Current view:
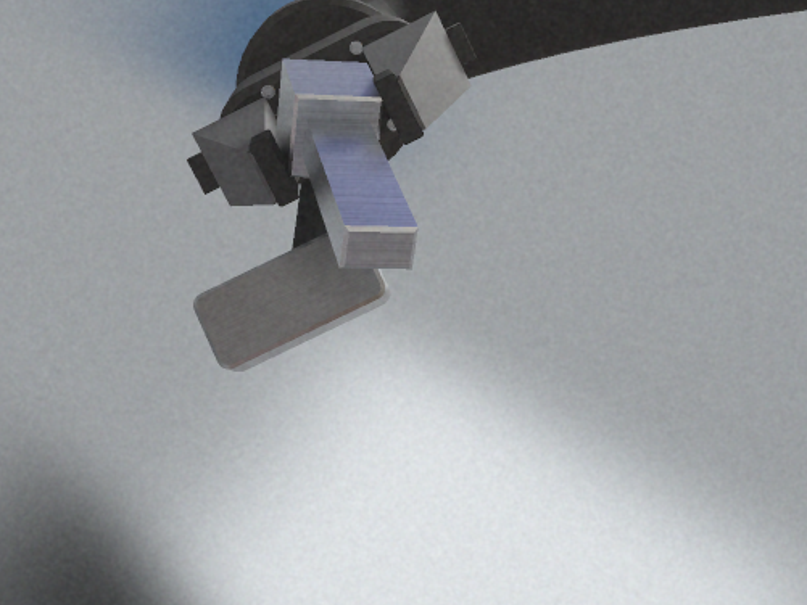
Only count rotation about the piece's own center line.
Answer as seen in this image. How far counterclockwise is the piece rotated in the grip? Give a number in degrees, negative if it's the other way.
-31

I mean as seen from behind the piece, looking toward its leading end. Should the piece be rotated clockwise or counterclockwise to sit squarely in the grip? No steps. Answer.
clockwise
